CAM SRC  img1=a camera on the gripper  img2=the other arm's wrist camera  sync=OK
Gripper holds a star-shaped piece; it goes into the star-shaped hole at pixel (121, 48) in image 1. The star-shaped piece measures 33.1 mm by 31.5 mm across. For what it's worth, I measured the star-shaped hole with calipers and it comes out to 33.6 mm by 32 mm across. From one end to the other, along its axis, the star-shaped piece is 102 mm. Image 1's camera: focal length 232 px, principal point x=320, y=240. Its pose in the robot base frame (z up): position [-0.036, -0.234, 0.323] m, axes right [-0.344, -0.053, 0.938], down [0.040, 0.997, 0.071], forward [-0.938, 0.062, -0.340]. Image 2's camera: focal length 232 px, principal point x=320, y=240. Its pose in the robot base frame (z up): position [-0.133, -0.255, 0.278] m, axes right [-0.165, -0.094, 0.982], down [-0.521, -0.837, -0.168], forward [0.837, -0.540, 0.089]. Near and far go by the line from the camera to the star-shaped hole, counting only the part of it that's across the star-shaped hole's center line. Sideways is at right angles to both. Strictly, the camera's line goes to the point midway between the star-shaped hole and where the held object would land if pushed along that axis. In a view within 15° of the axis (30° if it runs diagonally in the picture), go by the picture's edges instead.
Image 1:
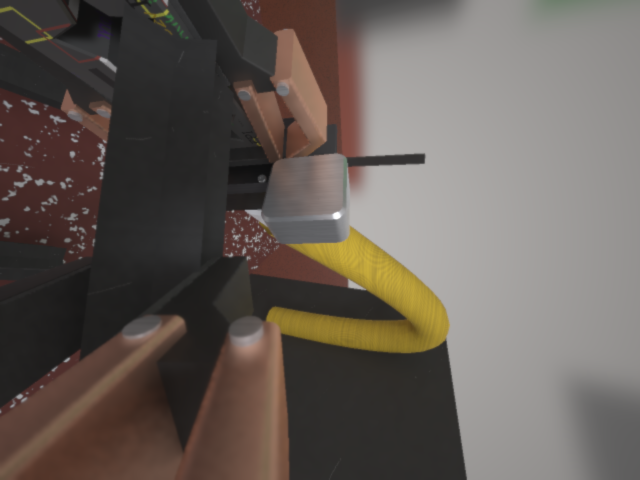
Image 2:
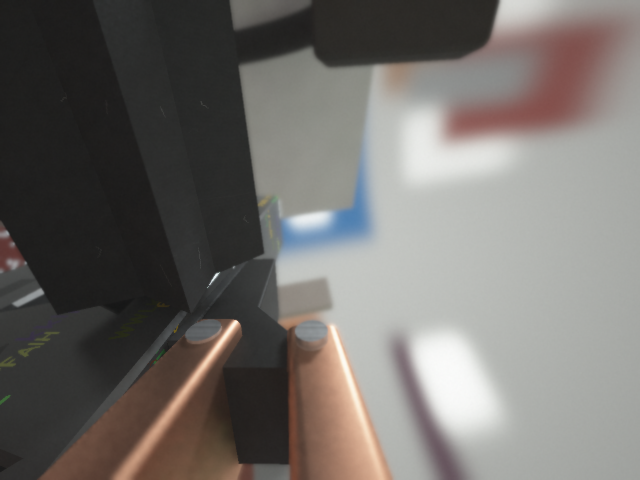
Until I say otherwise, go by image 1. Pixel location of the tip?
x=179, y=64

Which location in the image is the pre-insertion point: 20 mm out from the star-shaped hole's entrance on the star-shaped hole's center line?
x=115, y=109

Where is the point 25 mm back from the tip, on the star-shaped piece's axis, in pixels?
x=172, y=139

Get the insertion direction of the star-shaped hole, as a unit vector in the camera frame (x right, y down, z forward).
[0.00, -0.99, 0.11]

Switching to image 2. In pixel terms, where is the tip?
x=178, y=266

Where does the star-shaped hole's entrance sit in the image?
x=124, y=268

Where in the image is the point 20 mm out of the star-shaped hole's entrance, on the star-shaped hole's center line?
x=89, y=180

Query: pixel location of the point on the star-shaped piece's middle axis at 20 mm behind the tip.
x=146, y=164

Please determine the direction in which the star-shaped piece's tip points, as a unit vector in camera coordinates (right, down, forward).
[0.03, 0.92, 0.40]

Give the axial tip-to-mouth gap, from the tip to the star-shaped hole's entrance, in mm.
3.1 mm

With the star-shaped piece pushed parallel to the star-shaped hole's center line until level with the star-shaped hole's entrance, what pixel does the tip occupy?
x=182, y=280

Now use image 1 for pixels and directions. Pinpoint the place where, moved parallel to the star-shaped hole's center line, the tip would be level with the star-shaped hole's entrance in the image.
x=180, y=55

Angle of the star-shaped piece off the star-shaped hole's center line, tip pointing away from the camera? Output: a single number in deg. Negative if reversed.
-1

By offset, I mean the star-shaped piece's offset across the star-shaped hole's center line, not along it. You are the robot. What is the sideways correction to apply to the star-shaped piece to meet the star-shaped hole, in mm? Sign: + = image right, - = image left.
-14.3 mm

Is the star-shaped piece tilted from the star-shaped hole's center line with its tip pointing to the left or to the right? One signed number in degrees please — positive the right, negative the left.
1

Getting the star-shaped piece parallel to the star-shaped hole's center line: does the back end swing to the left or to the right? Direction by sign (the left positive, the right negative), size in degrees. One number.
-1
